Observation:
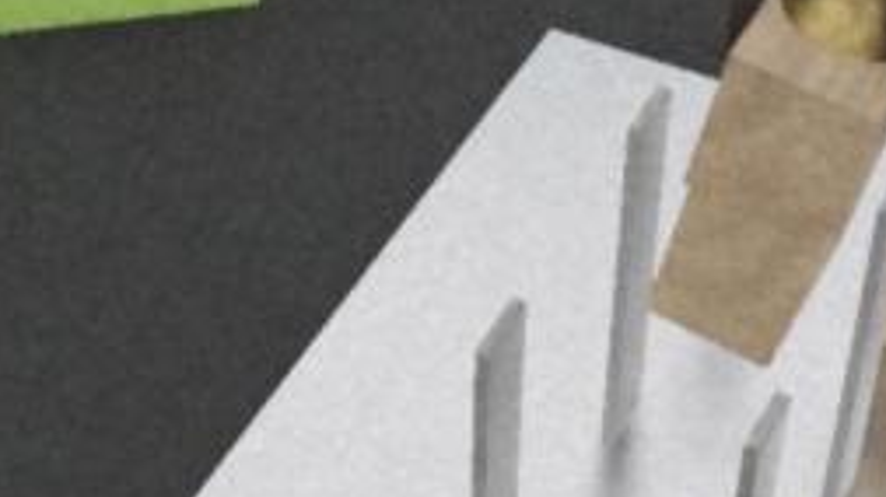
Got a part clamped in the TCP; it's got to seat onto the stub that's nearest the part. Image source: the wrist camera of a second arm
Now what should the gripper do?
Swing the part's top 10° to the left and 2° away from the viewer, pivoting on its lower end. Move the part 4.5 mm to the right and 0.9 mm toward the viewer. Then slide it straight on.

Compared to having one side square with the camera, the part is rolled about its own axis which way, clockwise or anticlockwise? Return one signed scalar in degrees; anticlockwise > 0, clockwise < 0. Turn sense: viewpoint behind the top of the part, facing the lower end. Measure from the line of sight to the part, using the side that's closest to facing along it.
-6
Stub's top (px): (768, 419)
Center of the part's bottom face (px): (744, 273)
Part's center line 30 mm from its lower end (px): (840, 44)
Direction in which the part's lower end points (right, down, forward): [-0.14, 0.61, 0.78]
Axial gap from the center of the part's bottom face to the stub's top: 18.9 mm
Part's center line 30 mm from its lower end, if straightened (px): (780, 24)
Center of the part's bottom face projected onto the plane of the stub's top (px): (725, 406)
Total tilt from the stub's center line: 11°
